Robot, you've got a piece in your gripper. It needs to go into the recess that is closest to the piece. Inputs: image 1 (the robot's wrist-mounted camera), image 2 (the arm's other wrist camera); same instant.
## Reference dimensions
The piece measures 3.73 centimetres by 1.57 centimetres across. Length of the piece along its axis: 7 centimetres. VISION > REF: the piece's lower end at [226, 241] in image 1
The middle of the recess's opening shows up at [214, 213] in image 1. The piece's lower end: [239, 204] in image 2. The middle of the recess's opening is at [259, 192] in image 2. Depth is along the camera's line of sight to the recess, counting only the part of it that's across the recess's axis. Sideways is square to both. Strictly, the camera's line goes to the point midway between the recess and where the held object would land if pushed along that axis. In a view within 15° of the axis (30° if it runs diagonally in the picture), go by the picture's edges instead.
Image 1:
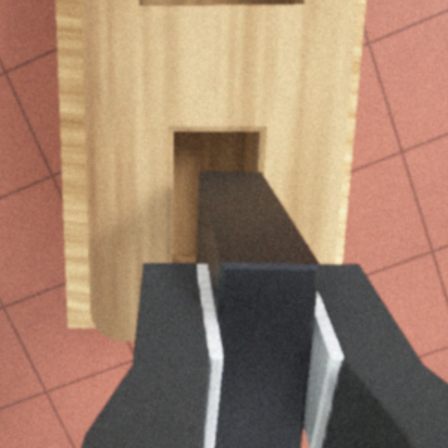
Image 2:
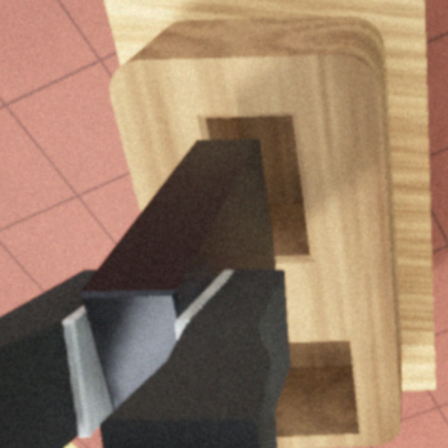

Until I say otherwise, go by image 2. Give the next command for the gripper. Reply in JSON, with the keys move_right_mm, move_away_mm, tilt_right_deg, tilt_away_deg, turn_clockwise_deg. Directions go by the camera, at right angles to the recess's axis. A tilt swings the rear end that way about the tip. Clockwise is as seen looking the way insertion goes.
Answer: {"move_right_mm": 3.8, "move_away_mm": 2.5, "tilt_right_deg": 1, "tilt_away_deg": 2, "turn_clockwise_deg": -1}
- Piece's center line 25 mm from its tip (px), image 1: [235, 274]
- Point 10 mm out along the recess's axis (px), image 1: [217, 222]
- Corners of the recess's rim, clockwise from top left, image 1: [173, 132], [260, 132], [252, 289], [171, 289]
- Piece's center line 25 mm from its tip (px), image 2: [215, 252]
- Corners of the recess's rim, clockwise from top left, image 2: [203, 119], [291, 117], [309, 258], [231, 260]
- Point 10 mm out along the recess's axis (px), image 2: [252, 210]
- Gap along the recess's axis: 14.2 mm
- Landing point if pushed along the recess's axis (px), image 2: [249, 180]
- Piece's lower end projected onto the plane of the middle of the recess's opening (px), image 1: [222, 227]
